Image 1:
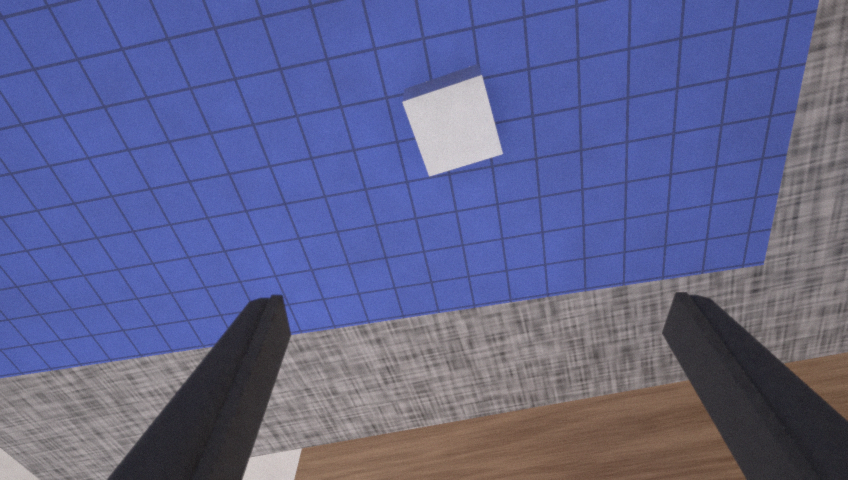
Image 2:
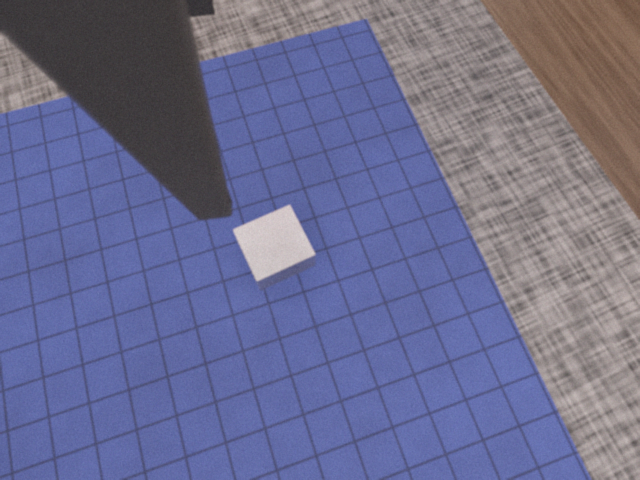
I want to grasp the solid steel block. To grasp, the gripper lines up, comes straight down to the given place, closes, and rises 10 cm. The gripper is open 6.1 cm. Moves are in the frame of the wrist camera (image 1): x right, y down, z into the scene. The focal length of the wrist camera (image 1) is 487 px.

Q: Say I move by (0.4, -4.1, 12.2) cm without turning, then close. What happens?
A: A finger catches its edge, and pushes it aside.

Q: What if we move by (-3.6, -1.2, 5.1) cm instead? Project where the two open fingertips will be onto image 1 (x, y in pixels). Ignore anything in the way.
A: (207, 240) and (435, 238)
